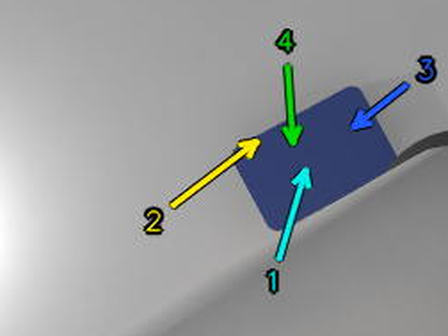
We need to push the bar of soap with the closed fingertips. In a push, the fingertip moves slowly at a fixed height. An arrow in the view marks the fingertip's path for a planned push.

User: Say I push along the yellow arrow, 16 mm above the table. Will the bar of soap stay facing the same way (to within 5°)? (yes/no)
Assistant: no
